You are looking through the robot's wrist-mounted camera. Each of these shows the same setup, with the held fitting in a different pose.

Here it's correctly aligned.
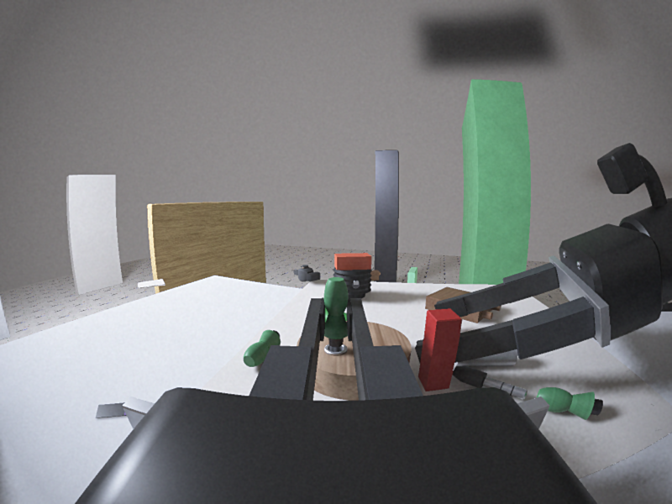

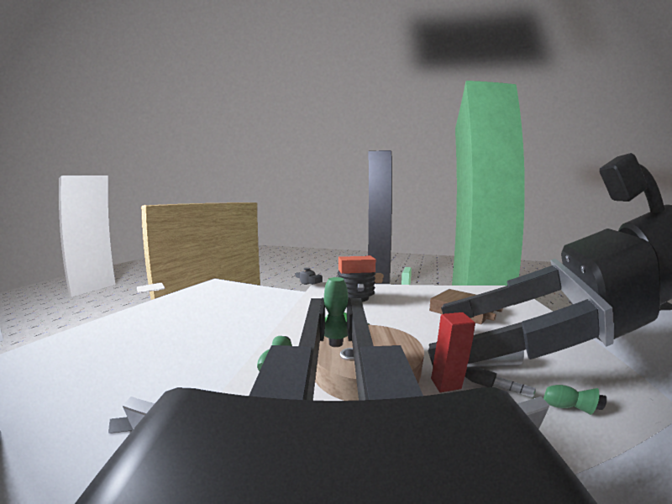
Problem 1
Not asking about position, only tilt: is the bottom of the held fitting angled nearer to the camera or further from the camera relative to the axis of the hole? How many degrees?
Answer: 0 deg
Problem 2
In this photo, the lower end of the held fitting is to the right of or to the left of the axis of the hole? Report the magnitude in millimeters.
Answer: 9.9 mm left
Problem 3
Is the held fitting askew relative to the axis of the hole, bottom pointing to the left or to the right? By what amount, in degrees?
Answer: 0 deg
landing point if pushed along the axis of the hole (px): [336, 353]
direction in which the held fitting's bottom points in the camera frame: [0.00, 0.99, 0.16]

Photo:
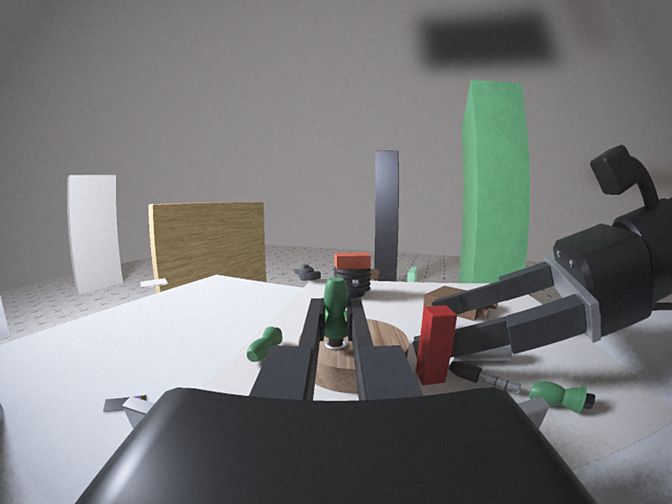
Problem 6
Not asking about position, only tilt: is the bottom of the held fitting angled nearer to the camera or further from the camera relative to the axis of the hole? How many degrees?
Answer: 0 deg
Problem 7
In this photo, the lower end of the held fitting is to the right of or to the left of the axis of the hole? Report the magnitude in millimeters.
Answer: 0.1 mm left
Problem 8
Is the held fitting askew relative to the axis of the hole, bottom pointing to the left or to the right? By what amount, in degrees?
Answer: 0 deg
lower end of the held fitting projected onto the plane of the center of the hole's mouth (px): [336, 348]
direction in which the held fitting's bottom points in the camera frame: [0.00, 0.99, 0.16]

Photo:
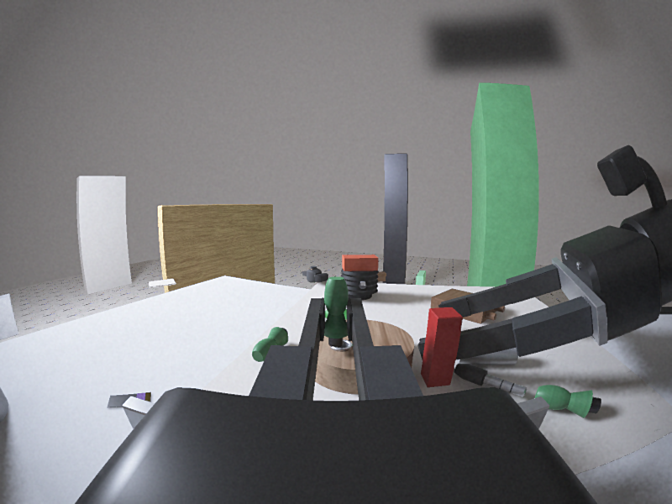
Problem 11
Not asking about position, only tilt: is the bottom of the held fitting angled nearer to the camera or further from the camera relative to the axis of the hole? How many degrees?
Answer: 2 deg nearer
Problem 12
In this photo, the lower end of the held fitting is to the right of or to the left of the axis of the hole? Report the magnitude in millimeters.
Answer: 3.7 mm left
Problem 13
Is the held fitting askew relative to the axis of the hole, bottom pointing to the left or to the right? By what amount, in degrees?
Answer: 0 deg
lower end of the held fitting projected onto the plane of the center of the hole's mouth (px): [335, 349]
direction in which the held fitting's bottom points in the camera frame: [-0.01, 0.99, 0.12]

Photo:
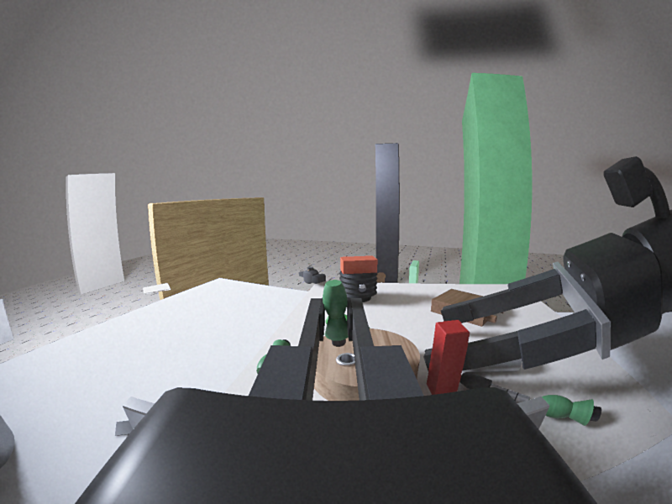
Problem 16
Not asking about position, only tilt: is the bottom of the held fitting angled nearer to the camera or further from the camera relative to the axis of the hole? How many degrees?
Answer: 7 deg further
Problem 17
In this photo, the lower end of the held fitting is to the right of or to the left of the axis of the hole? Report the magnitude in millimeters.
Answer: 5.5 mm left
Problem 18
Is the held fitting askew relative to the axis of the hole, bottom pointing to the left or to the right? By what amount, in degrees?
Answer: 3 deg right
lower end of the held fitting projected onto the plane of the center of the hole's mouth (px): [339, 357]
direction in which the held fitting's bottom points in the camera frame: [0.08, 0.95, 0.31]

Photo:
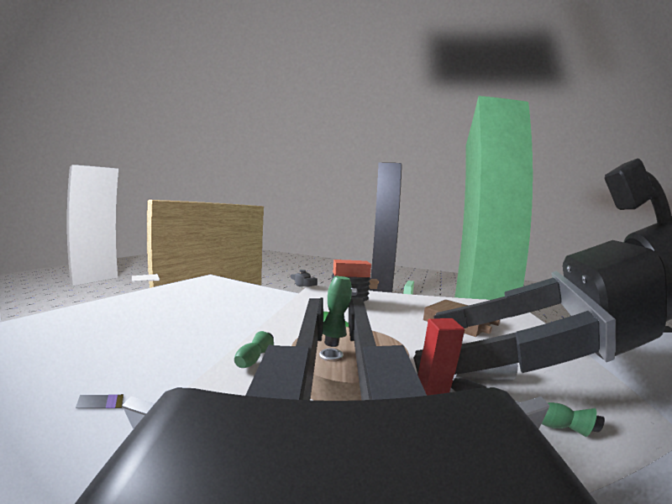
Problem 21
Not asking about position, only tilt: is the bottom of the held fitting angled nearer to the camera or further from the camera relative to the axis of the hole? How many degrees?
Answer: 3 deg nearer
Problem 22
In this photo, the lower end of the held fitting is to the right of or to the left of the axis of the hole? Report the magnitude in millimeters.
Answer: 0.5 mm left
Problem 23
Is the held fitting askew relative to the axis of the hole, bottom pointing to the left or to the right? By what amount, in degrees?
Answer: 5 deg left
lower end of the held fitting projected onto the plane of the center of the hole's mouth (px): [331, 348]
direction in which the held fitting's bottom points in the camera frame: [-0.15, 0.99, 0.07]

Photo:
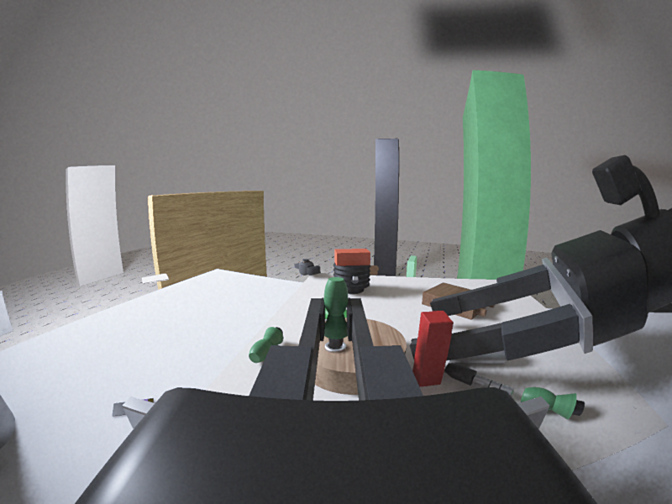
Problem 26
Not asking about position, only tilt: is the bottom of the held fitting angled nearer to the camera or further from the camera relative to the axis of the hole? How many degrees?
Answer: 3 deg nearer
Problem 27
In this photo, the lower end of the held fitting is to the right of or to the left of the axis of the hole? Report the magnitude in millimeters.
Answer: 0.1 mm right
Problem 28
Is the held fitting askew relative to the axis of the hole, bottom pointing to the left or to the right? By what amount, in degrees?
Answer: 0 deg
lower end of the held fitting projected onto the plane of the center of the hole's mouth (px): [335, 354]
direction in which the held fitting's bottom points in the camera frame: [0.00, 0.99, 0.16]

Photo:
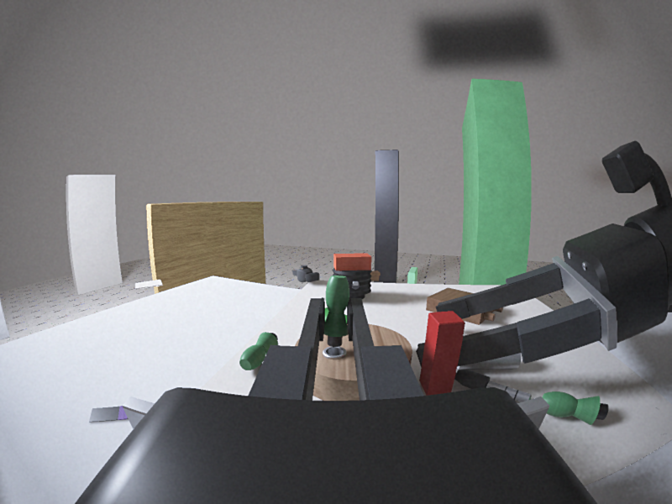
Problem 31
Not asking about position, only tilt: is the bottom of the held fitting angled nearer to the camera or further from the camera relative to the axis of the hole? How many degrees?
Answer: 8 deg nearer
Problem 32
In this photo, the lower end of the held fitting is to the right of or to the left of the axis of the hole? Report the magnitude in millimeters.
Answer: 0.1 mm left
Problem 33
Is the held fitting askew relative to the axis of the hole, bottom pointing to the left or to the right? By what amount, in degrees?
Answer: 3 deg left
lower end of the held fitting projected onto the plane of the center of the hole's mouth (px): [334, 349]
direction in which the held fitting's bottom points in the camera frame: [-0.05, 1.00, 0.03]
